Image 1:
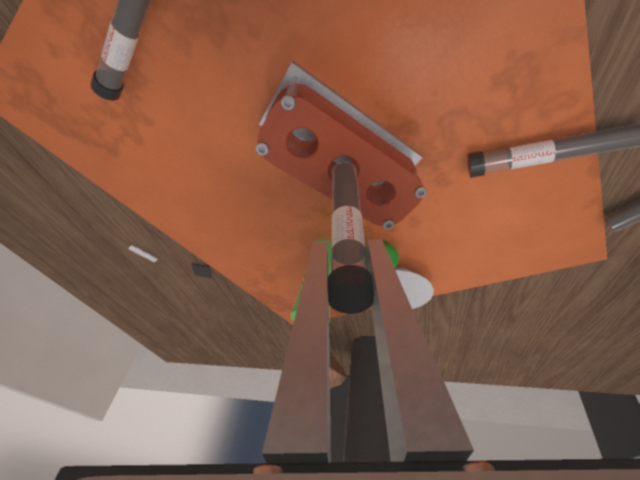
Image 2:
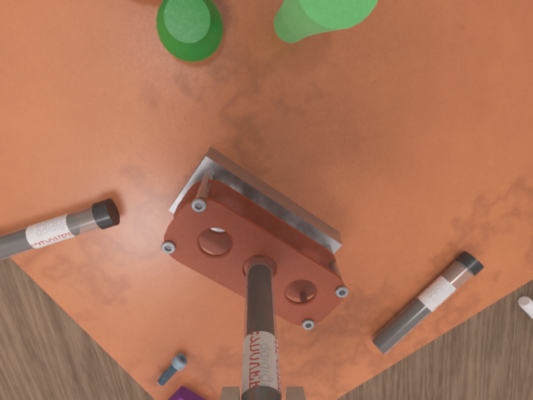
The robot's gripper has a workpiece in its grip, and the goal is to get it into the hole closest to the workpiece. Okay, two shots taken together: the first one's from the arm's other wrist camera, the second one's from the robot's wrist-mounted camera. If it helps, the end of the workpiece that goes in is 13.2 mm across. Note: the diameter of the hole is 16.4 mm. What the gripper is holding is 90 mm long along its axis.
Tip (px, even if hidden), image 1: (344,171)
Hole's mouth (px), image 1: (343,170)
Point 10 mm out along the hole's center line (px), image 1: (344,179)
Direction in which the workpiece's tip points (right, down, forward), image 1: [0.02, -0.65, 0.76]
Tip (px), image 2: (259,271)
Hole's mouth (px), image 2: (259,269)
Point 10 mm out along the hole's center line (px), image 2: (260,282)
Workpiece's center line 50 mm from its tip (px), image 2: (260,355)
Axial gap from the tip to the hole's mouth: 1.5 mm
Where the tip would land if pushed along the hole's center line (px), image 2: (259,269)
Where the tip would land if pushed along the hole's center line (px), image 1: (344,169)
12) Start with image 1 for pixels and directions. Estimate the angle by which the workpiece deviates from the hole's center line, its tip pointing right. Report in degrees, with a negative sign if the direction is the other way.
0
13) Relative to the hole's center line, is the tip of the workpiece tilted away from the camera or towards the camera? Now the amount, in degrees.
0°
